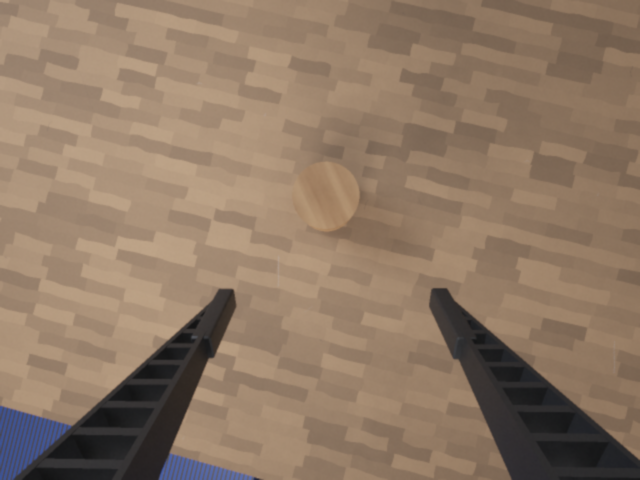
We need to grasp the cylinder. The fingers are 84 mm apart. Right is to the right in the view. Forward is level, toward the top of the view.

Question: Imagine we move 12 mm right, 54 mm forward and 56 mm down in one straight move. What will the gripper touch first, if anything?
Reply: Nothing
